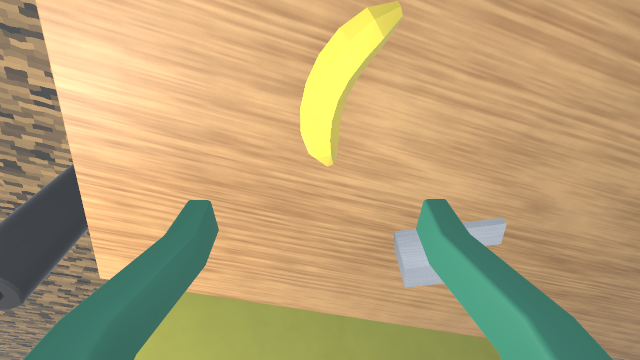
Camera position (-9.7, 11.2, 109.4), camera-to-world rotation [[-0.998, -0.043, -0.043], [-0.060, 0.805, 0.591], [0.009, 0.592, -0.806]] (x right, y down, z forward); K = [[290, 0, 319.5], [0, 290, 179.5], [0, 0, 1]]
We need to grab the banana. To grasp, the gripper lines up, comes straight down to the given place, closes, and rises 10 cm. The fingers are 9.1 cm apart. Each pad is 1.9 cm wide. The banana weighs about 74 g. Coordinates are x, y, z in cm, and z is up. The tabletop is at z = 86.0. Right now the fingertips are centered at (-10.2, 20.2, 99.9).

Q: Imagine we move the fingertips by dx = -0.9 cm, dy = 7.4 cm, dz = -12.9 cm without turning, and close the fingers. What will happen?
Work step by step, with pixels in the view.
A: Open fingertips: (274, 179) and (370, 178)
Their height above the table: 1.0 cm
Way in: clear.
Between the pads: nothing. They close 0.5 cm to the side of it.
Answer: The fingers miss it, and close on air.

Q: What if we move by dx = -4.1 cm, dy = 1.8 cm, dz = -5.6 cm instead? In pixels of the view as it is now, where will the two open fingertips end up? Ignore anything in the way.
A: (308, 178) and (449, 178)

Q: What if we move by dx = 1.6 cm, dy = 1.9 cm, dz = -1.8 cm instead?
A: (200, 217) and (372, 216)

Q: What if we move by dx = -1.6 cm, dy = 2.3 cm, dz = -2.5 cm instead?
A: (262, 216) and (424, 215)

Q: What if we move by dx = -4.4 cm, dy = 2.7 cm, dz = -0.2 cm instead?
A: (311, 255) and (488, 254)

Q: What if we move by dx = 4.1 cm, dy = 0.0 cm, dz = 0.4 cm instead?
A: (115, 219) and (328, 218)

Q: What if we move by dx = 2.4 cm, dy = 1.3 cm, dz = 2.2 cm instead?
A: (144, 274) and (368, 273)

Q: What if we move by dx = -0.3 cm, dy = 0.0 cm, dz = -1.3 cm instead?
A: (229, 198) and (418, 197)

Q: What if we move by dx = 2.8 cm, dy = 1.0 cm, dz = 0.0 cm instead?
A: (156, 229) and (354, 228)
